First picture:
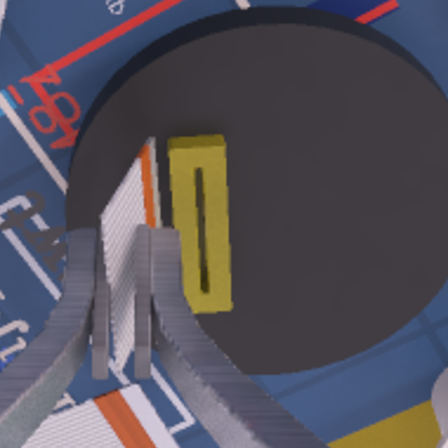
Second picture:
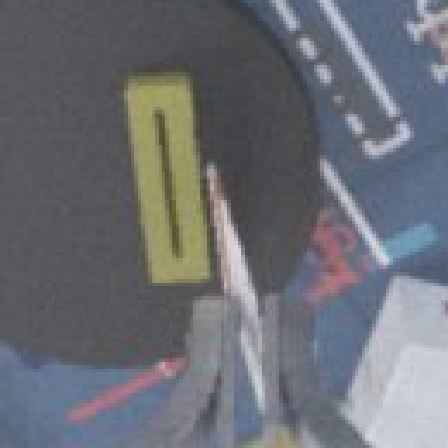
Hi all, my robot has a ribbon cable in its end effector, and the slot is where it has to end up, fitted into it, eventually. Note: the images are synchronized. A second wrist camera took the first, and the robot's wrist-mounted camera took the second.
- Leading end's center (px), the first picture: (157,208)
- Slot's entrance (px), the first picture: (201,233)
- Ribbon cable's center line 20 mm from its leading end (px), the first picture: (131,258)
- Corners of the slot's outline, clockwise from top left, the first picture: (194,169), (202,168), (208,294), (201,294)
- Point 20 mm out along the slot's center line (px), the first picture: (207,301)
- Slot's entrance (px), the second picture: (168,187)
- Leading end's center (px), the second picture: (219,230)
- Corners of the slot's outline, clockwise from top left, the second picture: (154,110), (163,110), (182,259), (173,259)
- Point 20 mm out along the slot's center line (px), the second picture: (158,252)
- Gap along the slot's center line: 2.1 mm
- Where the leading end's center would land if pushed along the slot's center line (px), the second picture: (220,224)
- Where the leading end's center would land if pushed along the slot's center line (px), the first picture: (157,201)

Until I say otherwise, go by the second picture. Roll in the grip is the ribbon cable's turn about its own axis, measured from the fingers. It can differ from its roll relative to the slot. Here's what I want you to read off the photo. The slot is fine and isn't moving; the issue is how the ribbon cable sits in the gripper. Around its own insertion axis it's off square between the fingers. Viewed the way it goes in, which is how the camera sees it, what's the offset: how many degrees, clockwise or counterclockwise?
4 degrees counterclockwise

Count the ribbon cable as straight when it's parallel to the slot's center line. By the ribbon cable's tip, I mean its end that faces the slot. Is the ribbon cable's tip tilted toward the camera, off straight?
Yes.

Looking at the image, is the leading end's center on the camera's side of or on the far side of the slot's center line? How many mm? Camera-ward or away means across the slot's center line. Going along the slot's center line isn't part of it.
5.4 mm to the far side

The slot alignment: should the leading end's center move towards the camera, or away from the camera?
Towards

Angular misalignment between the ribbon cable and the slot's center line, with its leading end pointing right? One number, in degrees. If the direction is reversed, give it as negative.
-13

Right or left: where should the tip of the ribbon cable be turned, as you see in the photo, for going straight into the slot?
right

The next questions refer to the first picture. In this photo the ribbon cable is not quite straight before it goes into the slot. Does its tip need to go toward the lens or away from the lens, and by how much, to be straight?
Toward the lens, 8°

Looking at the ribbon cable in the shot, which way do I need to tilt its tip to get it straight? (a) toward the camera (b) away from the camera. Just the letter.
a
